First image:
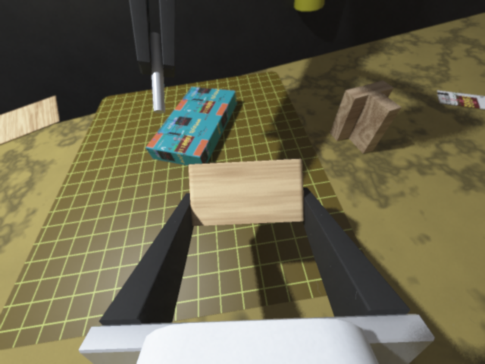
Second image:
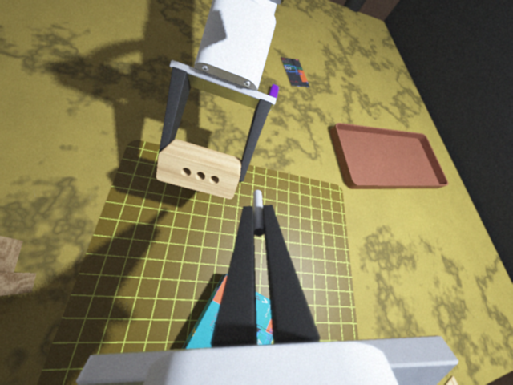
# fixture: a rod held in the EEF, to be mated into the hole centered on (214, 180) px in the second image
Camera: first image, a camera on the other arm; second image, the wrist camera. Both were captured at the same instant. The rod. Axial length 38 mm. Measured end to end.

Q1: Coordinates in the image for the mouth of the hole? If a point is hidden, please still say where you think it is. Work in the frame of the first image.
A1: (223, 164)

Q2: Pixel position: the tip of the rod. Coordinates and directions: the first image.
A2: (159, 111)

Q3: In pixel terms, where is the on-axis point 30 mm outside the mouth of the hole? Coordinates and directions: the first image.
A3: (221, 112)

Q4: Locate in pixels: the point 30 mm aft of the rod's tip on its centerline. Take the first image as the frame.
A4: (156, 52)

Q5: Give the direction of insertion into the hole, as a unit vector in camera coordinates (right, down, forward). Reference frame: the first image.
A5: [0.05, 1.00, 0.02]

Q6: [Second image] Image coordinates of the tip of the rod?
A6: (257, 193)

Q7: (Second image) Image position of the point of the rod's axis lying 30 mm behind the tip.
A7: (258, 222)

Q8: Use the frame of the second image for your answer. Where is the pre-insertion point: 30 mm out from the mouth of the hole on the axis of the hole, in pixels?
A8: (207, 200)

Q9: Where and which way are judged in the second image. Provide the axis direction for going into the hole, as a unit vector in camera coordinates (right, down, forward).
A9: [-0.03, -0.51, 0.86]

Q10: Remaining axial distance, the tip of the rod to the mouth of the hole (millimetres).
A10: 27.4 mm

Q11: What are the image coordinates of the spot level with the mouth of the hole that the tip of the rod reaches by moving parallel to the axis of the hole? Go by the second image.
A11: (256, 175)

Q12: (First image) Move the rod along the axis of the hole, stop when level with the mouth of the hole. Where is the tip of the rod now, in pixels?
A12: (162, 165)

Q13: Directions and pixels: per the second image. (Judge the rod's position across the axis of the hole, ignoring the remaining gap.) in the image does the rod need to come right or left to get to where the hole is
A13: left

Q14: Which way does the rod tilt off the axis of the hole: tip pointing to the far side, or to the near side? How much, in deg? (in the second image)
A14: 0°

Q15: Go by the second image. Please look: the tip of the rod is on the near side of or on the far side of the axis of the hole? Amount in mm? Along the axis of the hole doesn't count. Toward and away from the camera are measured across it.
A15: near side, 9.1 mm
